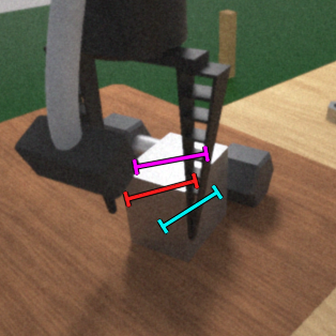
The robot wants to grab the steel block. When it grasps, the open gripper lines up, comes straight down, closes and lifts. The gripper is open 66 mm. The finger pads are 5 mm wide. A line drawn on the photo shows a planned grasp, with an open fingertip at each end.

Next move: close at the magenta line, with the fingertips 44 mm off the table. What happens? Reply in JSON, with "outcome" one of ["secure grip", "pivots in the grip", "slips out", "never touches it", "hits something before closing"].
{"outcome": "slips out"}
